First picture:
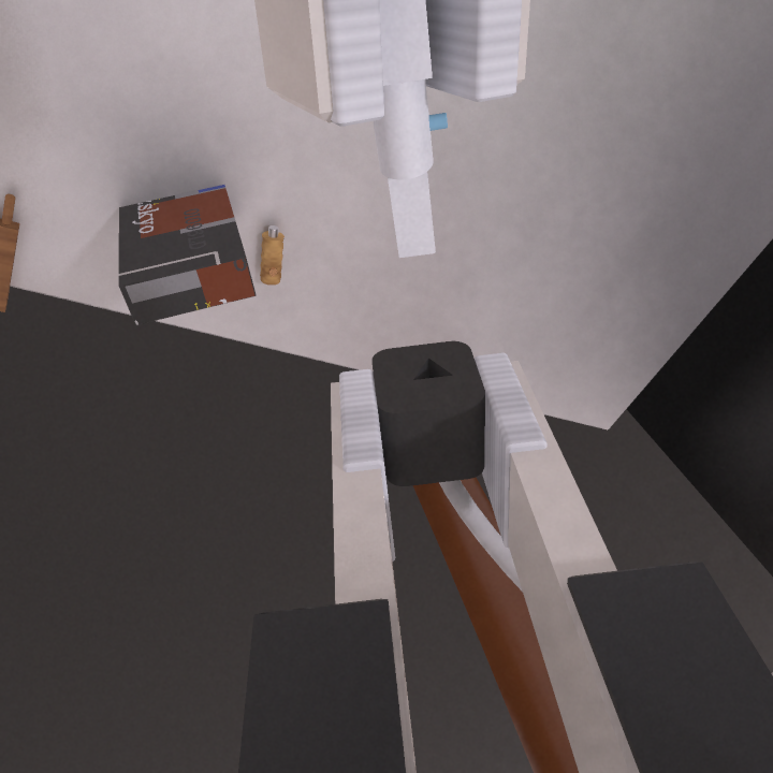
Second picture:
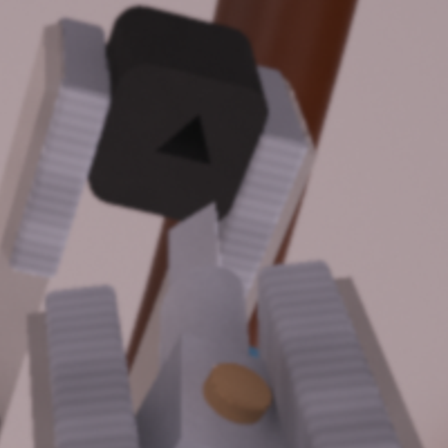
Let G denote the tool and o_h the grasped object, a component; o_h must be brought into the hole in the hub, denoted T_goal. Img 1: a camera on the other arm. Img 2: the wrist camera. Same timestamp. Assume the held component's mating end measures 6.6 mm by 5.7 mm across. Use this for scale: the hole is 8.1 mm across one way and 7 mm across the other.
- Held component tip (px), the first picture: [417, 250]
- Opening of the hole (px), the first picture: [431, 370]
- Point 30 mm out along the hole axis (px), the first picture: [424, 233]
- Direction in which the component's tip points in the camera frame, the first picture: [0.16, 0.75, 0.65]
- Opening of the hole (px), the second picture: [188, 143]
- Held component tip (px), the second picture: [201, 226]
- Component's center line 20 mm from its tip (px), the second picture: [203, 328]
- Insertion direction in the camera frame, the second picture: [0.01, -0.59, 0.81]
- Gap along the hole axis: 26 mm
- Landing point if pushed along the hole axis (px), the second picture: [184, 126]
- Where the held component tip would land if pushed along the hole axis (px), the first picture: [423, 365]

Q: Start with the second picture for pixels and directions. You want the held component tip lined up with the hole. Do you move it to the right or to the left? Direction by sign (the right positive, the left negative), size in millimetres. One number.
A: 0

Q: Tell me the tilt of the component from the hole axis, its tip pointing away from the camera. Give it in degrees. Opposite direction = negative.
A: -1.3

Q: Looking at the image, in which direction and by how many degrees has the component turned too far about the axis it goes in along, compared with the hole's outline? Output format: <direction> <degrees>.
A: clockwise 5.2

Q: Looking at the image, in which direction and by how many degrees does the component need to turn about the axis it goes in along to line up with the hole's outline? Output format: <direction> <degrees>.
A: counterclockwise 5.2

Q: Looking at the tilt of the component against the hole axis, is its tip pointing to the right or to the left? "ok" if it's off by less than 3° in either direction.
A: Right

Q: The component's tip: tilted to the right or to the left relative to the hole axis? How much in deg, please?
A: 4.6° right

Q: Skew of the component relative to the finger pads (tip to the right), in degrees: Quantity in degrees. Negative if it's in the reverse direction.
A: +7.3

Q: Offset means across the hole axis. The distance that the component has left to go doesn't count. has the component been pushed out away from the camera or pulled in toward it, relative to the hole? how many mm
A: pulled in toward the camera, 3 mm

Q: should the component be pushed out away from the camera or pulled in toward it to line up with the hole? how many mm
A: pushed out away from the camera, 3 mm

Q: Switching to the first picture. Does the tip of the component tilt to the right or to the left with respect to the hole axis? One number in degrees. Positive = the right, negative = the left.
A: +3.2
